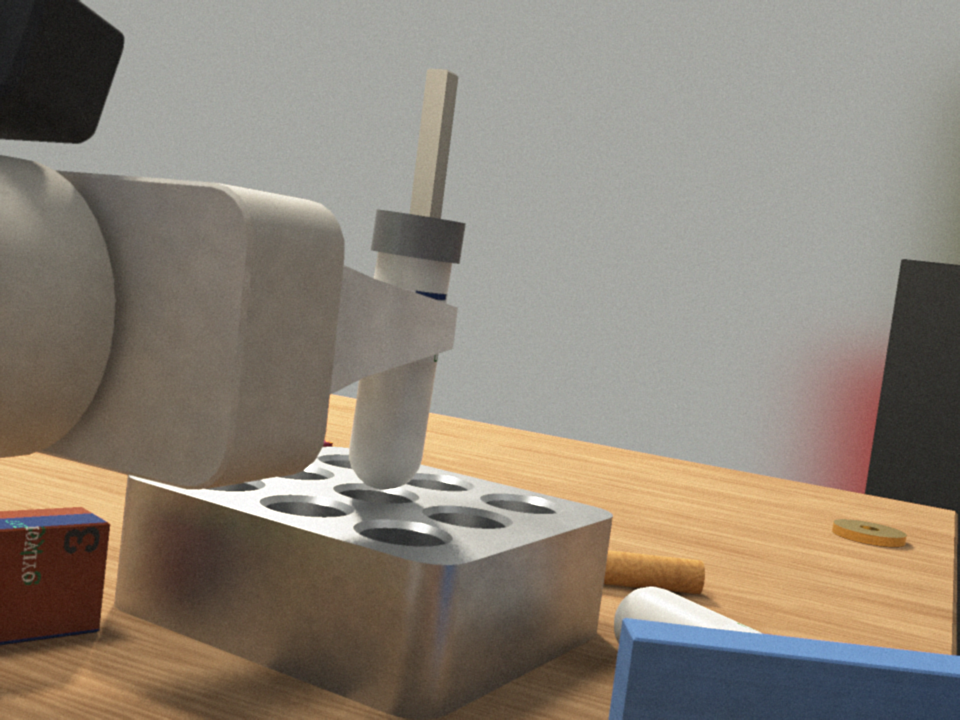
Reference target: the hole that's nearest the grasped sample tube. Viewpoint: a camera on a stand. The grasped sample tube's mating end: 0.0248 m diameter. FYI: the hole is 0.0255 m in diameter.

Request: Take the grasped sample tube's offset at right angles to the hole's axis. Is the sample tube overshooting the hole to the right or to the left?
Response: right

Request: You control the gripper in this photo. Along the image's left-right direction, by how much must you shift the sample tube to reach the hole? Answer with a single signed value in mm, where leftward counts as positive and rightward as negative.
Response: +1.3 mm

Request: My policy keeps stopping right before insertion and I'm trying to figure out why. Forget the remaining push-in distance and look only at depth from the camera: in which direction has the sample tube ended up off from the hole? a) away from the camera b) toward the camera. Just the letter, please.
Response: b
